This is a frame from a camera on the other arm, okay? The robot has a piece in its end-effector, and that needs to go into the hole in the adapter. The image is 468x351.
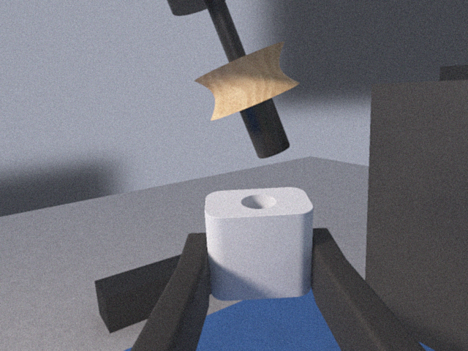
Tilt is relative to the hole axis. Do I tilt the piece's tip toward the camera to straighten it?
No.
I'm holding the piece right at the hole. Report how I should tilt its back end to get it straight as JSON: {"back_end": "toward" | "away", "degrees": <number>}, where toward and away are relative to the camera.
{"back_end": "toward", "degrees": 5}
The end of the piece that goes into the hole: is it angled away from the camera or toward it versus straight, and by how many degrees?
Toward the camera, 5°
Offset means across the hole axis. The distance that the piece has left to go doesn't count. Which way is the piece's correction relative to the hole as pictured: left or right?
Left
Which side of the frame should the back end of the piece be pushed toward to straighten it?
Right
